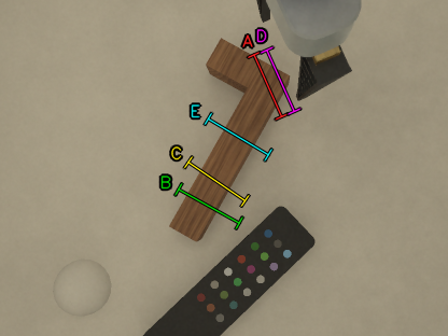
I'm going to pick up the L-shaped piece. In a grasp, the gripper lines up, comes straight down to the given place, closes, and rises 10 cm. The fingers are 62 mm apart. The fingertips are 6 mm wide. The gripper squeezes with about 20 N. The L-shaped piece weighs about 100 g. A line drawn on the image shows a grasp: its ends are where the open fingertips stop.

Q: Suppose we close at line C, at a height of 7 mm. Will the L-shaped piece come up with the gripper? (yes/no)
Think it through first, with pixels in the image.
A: Open fingertips: (188, 162) and (245, 200)
Way in: clear.
The fingers overlap it by 24 mm from their tips.
Width at the pads: 26 mm
Once gripped, the pads press on it about 5° from head-on.
Weight: about 100 g
Center of mass: (232, 134), 43 mm horizontally from the middle of where it's gripped
The pads can hold that.
Answer: yes
